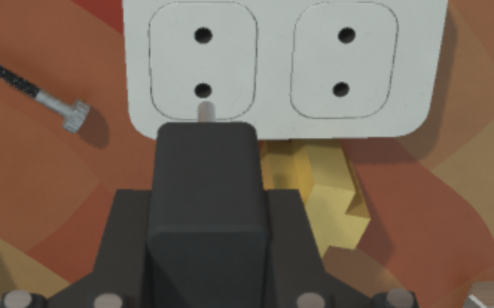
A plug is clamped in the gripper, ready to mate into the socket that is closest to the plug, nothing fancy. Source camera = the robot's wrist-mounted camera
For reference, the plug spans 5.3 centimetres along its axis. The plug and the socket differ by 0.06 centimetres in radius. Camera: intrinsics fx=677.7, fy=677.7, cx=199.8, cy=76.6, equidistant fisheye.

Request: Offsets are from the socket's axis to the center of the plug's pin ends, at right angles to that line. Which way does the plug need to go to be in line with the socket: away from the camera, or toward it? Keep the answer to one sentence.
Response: It needs to go toward the camera.
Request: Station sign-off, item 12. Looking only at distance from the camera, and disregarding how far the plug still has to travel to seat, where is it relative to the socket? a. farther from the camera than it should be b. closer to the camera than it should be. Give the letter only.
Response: a
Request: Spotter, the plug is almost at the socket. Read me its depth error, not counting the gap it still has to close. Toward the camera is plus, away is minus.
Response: -1 mm
